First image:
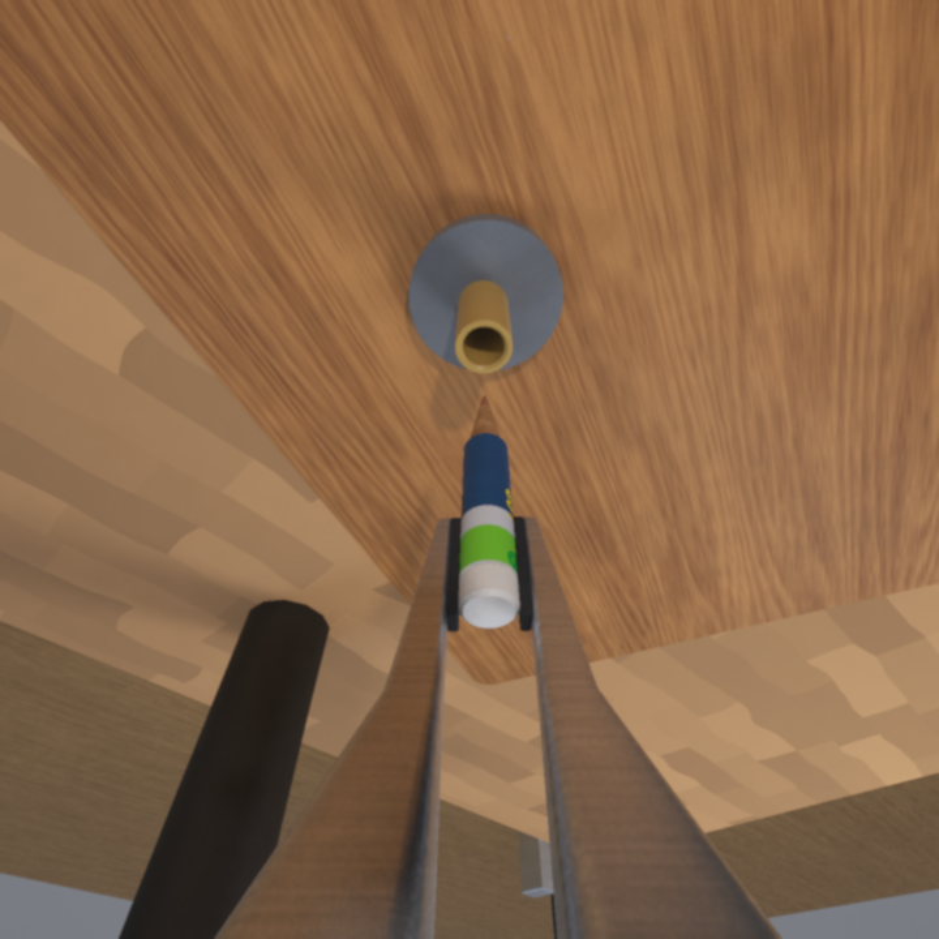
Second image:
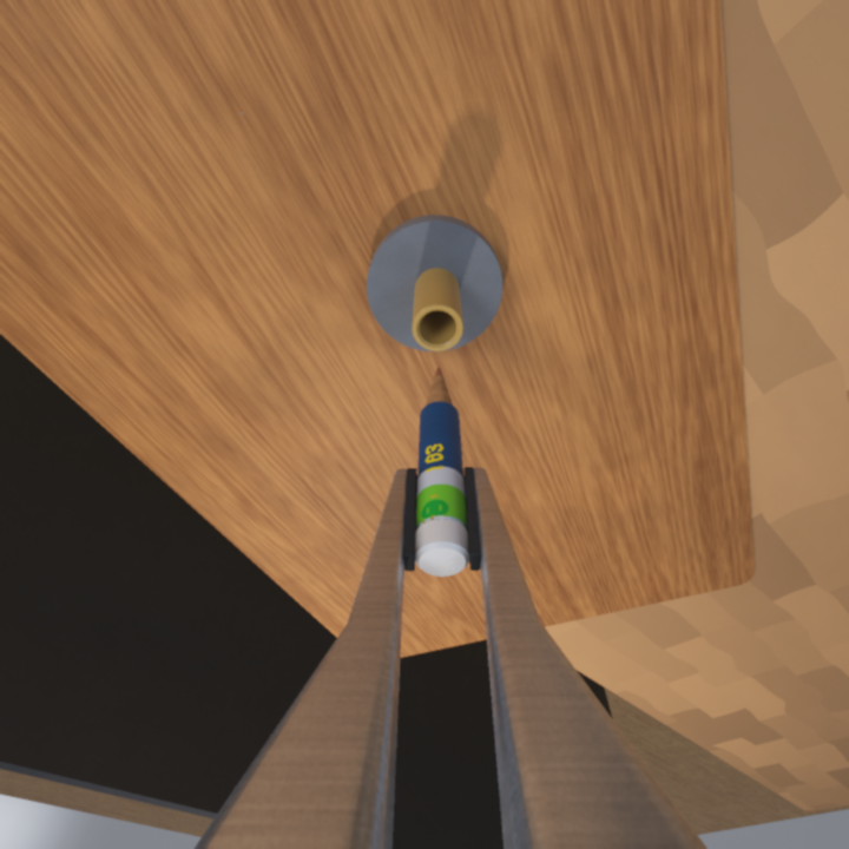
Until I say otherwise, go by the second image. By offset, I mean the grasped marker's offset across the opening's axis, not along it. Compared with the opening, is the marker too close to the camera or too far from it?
Too close

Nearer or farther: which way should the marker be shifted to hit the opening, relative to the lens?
Farther

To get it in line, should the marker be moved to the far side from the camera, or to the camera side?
To the far side from the camera, 1.3 mm.
